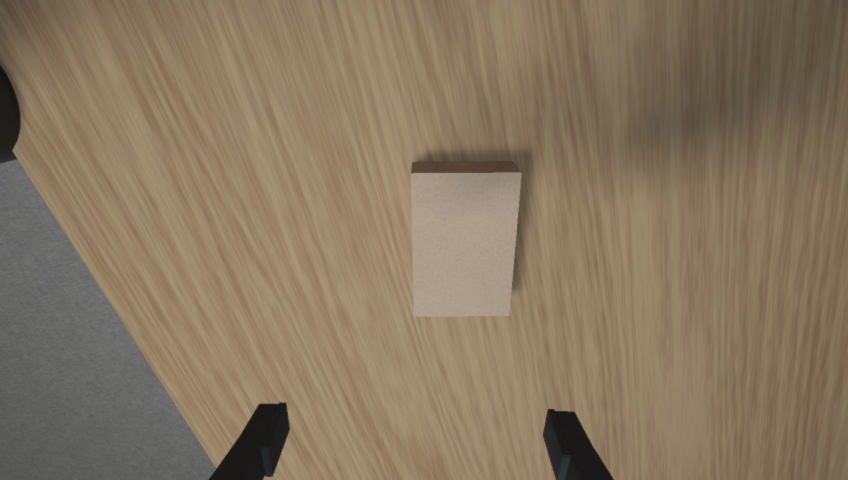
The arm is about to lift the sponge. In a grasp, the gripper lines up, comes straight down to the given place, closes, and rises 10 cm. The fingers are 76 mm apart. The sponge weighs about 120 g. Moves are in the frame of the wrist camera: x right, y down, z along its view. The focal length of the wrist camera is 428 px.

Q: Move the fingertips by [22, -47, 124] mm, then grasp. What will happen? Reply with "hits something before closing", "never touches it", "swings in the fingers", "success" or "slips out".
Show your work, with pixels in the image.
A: Open fingertips: [392, 247] and [521, 251]
Their height above the table: 29 mm
Way in: clear.
Between the pads: nothing. They close 3 mm short of it.
Answer: never touches it
